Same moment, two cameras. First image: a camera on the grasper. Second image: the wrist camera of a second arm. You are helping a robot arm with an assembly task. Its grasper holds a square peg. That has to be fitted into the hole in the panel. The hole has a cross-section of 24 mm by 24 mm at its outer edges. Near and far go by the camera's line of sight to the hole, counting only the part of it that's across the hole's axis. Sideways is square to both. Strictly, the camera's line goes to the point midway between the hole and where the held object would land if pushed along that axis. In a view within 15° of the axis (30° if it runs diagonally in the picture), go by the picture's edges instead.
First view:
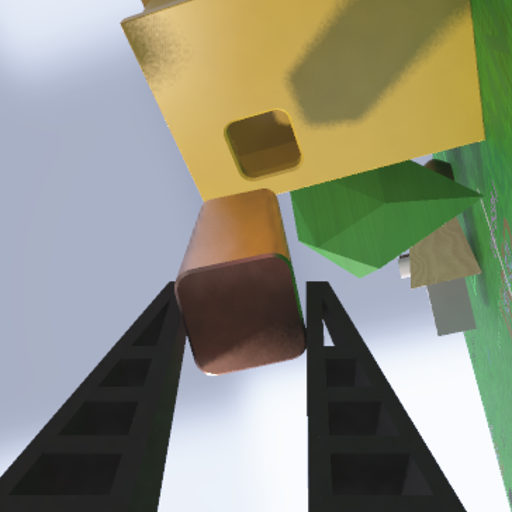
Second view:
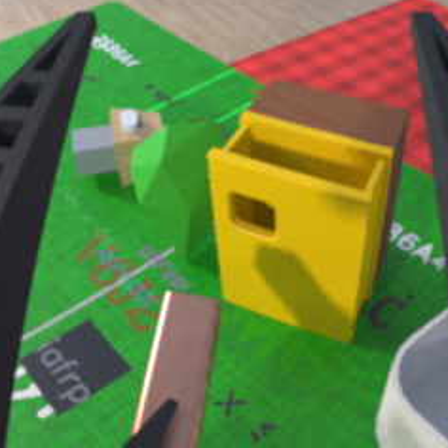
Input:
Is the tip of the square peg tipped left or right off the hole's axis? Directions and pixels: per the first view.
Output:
Left
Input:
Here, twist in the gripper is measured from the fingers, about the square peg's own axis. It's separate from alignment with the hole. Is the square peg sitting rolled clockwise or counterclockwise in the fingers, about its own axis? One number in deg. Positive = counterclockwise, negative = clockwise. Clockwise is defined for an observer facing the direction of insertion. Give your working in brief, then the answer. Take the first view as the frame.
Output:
Across its tip, its midline runs from x=209, y=238 to x=280, y=223
Square in the fingers, that would run from x=208, y=232 to x=281, y=230
So it's rolled about 11° counterclockwise
Final answer: 11
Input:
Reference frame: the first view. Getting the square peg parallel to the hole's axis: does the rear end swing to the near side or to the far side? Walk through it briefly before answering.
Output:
If it were straight, the square peg would be seen about 35° from end-on
It's seen about 15° from end-on
Its rear end leans 35 - 15 = 20° to the near side, so its tip points to the far side
Final answer: Far side
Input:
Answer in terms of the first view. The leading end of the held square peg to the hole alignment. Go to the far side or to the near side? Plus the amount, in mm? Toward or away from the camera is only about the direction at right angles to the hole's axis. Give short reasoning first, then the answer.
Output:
The first view: tip at x=244, y=231, hole at x=264, y=146
The second view: tip at x=194, y=306, hole at x=251, y=216
Let g be the gap along the axis, d the offset away from the first view's camera, and s the offset to the right in the first view
s ≈ -3.3 mm
In the first view it looks 24.9 mm out along the axis: 0.45 g + 0.89 d + 0.01 s = 24.9
In the second view it looks 44.1 mm out along the axis: 0.79 g + 0.61 s = 44.1
Solving: g = 58.4 mm, d = -1.5 mm
Final answer: Far side, 1.5 mm
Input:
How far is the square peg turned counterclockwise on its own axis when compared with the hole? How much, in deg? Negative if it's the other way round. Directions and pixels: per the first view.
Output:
-7
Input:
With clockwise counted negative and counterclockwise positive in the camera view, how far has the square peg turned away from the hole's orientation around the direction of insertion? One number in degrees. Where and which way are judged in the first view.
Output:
-7°
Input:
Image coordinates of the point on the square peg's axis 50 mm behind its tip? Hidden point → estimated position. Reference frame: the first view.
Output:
x=243, y=290
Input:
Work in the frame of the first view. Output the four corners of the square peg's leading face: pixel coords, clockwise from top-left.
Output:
x=200, y=203, x=273, y=188, x=287, y=257, x=217, y=272
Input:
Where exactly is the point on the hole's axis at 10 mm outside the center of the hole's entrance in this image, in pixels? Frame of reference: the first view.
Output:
x=263, y=159
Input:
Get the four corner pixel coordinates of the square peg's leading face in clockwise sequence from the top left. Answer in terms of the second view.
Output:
x=165, y=290, x=220, y=299, x=221, y=321, x=170, y=312
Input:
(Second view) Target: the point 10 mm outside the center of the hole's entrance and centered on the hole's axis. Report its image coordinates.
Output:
x=242, y=230
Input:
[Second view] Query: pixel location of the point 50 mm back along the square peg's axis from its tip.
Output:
x=169, y=422
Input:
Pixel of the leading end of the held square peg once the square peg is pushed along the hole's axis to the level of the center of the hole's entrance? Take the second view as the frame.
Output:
x=257, y=215
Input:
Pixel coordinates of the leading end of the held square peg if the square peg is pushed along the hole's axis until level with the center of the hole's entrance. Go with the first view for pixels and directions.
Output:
x=256, y=141
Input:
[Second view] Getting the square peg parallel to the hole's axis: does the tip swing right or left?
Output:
Right
